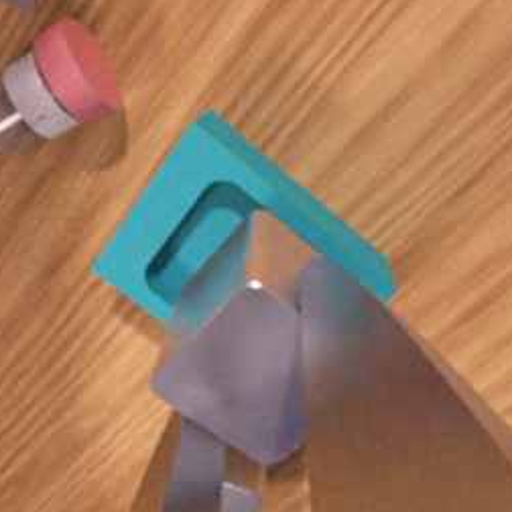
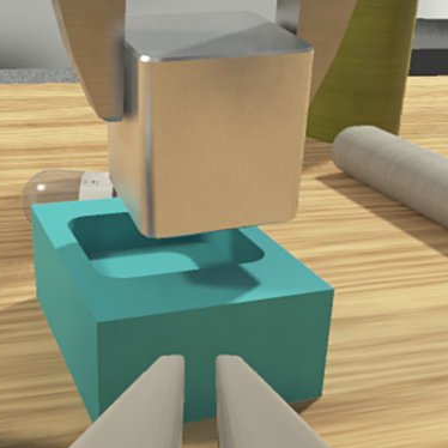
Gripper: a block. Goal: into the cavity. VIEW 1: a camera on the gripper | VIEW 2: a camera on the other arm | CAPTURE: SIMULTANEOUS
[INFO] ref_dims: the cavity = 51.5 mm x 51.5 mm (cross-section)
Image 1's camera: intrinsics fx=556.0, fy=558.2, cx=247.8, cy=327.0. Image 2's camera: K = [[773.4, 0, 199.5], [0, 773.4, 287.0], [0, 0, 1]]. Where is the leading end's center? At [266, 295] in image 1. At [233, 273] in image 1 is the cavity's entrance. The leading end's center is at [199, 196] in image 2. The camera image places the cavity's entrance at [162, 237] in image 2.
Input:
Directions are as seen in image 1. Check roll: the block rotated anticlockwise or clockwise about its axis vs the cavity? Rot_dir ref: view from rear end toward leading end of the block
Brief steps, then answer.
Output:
Across its leading end, its midline runs from [214, 255] to [314, 332]
Matched to the cavity, that would run from [212, 256] to [316, 330]
So it's rolled about 2° clockwise
Answer: Clockwise
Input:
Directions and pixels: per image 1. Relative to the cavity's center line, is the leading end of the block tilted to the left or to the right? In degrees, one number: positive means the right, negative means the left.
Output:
-4
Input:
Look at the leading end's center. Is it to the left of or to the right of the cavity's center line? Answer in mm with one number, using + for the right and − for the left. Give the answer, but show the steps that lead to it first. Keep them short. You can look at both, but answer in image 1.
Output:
Leading end at [266, 295], cavity at [233, 273]
Gap along the axis ≈ 16.0 mm
Pushed straight in, it lands at [269, 276]
Its miss has a component of 36.1 px to the right
Scale that way ≈ 2.8 px/mm
Offset = 36.1 / 2.8 = 12.9 mm
Answer: 12.9
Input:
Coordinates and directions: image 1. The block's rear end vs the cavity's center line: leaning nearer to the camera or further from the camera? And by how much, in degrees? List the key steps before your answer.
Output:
If it were straight, the block would be seen about 24° from end-on
It's seen about 30° from end-on
Its rear end leans 30 - 24 = 6° further from the camera, so its leading end points nearer to the camera
Answer: Further, 6 degrees
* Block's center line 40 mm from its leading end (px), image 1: [262, 368]
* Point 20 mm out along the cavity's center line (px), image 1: [225, 296]
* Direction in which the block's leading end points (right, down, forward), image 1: [0.05, -0.55, 0.84]
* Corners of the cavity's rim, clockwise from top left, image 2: [62, 217], [209, 204], [274, 259], [102, 280]
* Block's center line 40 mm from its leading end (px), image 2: [203, 58]
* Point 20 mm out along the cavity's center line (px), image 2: [163, 175]
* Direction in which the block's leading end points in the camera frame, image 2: [-0.03, 0.85, 0.52]
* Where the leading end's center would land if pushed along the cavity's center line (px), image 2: [197, 247]
